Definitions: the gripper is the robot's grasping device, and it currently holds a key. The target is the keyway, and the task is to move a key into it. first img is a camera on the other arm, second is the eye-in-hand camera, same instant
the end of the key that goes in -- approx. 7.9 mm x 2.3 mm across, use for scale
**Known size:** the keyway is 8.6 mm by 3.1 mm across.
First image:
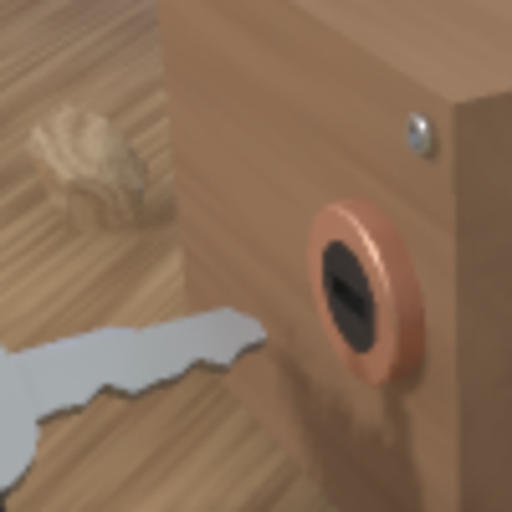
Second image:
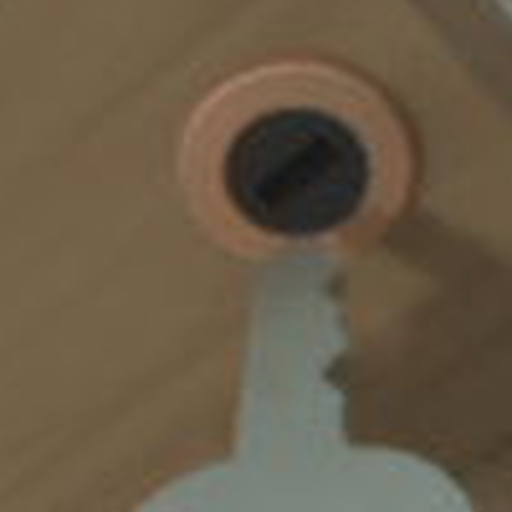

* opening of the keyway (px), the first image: (349, 297)
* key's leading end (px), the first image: (261, 334)
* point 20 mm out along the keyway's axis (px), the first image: (191, 344)
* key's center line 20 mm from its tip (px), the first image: (98, 377)
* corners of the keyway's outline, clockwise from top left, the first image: (331, 270), (366, 300), (367, 324), (332, 293)
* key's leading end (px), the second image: (307, 247)
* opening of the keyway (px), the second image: (296, 173)
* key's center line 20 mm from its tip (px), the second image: (300, 389)
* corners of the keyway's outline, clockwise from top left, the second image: (251, 188), (320, 135), (342, 157), (272, 210)
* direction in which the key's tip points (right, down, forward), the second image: [0.02, -0.39, 0.92]
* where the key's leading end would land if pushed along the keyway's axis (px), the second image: (306, 183)
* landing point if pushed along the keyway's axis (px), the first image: (349, 308)

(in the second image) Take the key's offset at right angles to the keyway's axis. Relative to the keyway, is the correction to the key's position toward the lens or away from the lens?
Toward the lens

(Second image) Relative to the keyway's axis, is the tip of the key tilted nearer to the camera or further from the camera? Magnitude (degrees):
further, 2°

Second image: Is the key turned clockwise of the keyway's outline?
Yes.
